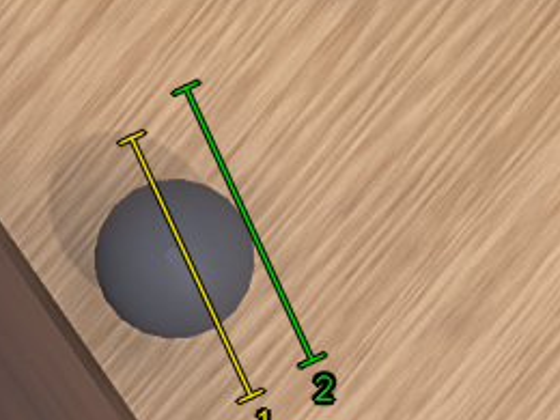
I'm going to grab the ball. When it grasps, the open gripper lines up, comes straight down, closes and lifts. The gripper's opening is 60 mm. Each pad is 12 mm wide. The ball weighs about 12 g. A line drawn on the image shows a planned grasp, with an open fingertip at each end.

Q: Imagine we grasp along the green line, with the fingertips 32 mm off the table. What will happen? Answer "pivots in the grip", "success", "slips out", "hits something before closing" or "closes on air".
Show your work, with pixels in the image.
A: Open fingertips: [185, 87] and [312, 360]
Way in: clear.
Between the pads: nothing. They close 2 mm short of it.
Answer: closes on air
